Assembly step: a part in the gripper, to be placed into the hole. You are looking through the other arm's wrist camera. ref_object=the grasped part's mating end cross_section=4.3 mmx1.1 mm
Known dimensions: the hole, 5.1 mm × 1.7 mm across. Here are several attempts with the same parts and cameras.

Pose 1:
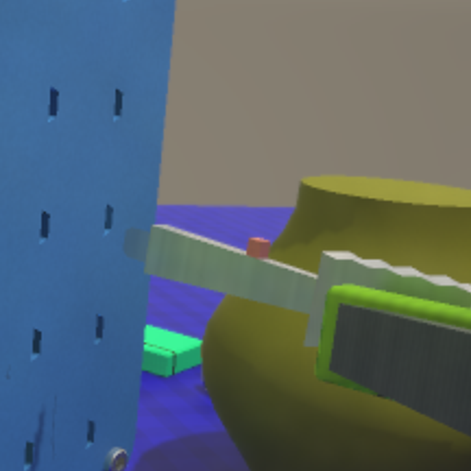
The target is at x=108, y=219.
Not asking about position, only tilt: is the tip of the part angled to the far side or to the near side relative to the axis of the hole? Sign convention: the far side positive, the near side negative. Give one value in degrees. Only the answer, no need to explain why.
3
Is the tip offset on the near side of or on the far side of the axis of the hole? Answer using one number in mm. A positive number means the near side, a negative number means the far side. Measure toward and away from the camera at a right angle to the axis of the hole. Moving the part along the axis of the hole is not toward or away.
8
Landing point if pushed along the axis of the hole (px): x=73, y=227

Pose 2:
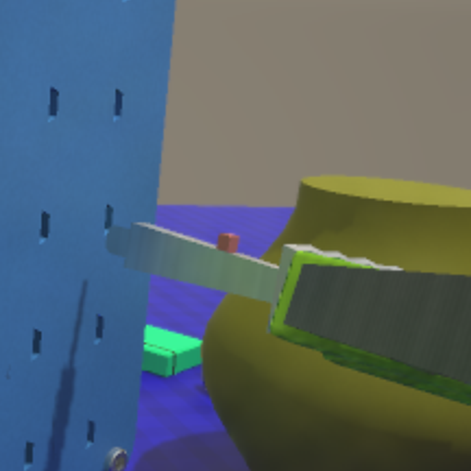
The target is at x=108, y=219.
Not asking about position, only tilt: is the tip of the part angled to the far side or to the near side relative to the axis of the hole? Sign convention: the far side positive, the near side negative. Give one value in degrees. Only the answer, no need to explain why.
4
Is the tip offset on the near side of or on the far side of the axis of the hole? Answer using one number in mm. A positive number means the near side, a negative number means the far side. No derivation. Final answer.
3
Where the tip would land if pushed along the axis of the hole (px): x=93, y=233

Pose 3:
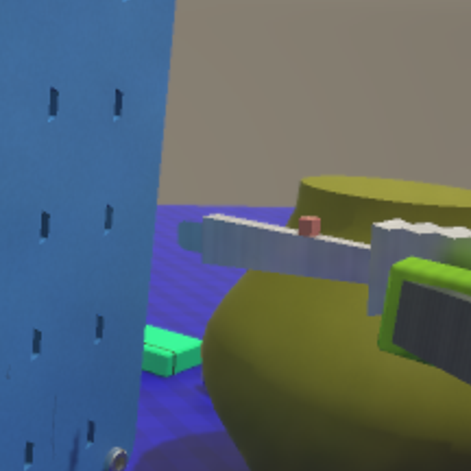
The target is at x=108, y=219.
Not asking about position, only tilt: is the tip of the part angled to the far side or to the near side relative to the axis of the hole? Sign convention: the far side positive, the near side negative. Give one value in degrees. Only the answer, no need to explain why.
5
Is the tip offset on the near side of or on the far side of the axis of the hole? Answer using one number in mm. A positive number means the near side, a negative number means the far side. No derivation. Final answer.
-1
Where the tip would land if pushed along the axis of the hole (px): x=113, y=218

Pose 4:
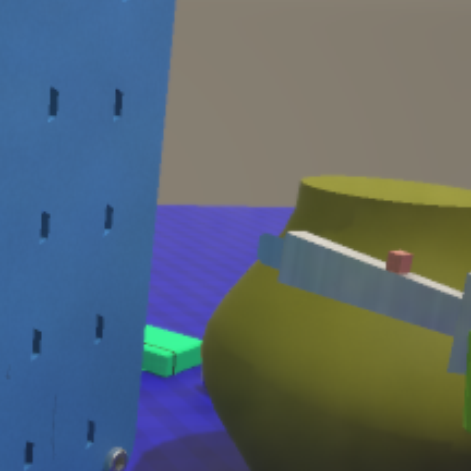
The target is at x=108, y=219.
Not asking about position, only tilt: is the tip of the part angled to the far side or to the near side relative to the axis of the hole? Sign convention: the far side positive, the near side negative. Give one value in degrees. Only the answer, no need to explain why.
12
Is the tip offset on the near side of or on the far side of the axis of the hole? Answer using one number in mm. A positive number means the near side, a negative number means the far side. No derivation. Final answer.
0
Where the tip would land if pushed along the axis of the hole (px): x=110, y=212

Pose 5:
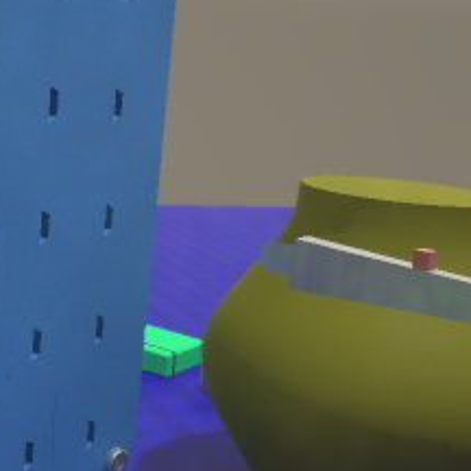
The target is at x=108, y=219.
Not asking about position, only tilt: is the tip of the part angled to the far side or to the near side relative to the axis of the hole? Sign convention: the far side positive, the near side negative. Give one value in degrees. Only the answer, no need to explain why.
0
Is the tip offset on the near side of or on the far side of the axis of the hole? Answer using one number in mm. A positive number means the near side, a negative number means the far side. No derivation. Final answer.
0
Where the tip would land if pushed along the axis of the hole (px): x=108, y=219

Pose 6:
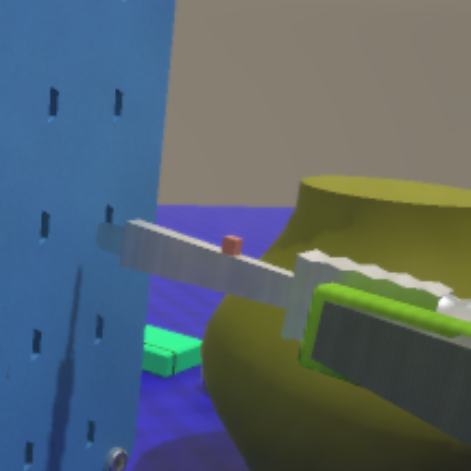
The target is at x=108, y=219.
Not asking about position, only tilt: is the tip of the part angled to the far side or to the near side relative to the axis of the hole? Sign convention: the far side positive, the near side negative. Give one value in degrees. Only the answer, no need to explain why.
-7
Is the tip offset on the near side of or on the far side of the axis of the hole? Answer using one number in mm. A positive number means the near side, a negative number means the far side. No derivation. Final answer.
5
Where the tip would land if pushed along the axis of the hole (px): x=86, y=230

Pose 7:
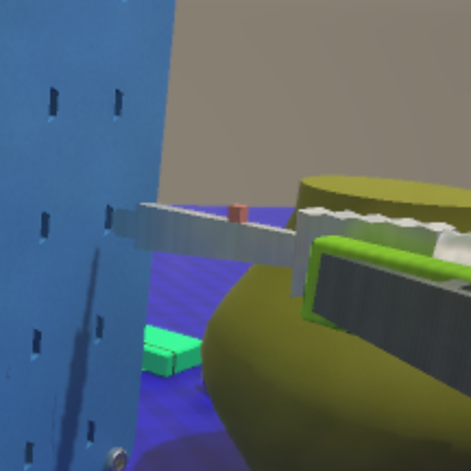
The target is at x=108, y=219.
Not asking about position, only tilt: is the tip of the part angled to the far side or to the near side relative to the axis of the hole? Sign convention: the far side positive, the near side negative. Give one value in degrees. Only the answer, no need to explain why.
1
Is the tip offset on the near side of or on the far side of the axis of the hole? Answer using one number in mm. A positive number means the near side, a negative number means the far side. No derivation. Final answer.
1
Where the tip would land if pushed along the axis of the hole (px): x=103, y=218

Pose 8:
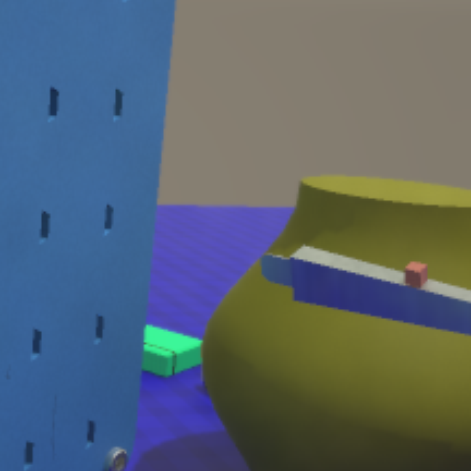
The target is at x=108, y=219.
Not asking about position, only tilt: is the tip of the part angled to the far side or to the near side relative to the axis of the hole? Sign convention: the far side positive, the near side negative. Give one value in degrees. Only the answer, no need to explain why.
0
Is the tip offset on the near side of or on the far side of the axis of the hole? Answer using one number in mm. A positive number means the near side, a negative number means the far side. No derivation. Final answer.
-3
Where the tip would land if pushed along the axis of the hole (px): x=117, y=230
